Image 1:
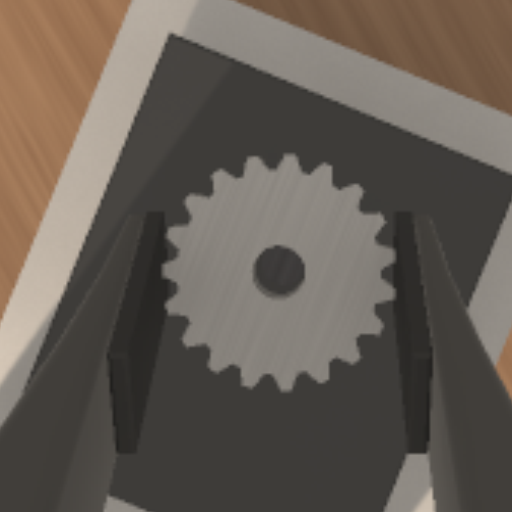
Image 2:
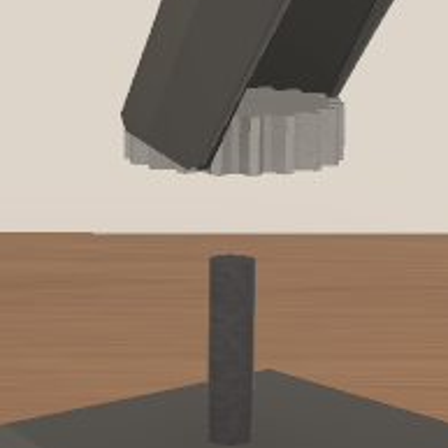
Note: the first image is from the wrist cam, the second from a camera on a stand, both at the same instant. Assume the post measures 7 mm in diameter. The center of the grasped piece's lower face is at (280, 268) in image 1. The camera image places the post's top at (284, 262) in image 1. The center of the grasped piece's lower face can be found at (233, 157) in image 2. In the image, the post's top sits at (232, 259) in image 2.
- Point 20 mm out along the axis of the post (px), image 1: (279, 270)
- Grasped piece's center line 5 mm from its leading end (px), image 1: (279, 270)
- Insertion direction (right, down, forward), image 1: [0.00, -0.01, 1.00]
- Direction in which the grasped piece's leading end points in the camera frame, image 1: [0.00, -0.01, 1.00]
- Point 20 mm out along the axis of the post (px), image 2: (234, 127)
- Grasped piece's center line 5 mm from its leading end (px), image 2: (234, 123)
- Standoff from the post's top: 16 mm
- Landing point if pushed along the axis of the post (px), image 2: (232, 259)
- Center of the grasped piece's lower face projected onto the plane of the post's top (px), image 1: (283, 262)
